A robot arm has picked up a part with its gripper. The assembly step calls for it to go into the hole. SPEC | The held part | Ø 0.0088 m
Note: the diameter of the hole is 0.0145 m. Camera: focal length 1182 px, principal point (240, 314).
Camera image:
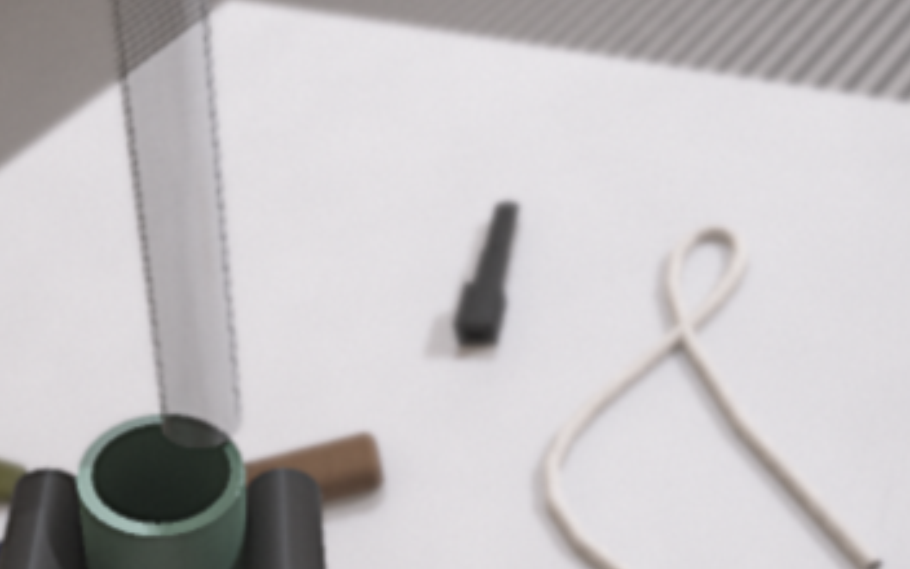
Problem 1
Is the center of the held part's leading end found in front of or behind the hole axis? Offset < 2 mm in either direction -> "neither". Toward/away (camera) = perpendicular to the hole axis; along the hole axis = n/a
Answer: Behind

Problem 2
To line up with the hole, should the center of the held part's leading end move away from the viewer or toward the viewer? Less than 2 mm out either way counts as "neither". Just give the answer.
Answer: Toward

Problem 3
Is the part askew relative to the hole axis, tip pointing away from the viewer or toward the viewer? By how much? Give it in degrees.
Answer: 8° toward

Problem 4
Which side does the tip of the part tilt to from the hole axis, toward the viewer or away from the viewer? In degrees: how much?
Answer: 8° toward

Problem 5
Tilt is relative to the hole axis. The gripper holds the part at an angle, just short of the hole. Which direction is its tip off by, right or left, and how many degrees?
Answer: Right, 3 degrees

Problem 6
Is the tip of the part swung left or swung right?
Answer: It's swung right.

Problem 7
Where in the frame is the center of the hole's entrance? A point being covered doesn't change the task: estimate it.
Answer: (161, 471)

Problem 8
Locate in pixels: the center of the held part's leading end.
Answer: (202, 423)

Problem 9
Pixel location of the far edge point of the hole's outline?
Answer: (160, 422)

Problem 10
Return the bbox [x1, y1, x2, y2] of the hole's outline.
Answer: [91, 423, 230, 523]

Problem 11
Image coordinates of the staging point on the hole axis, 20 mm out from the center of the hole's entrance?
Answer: (152, 321)

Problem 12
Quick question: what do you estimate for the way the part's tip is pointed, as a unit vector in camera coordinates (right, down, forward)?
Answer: [0.07, 0.86, 0.50]

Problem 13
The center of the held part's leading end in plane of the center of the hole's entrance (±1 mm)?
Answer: Yes

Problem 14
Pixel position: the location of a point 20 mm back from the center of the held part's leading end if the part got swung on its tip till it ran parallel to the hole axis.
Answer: (198, 273)
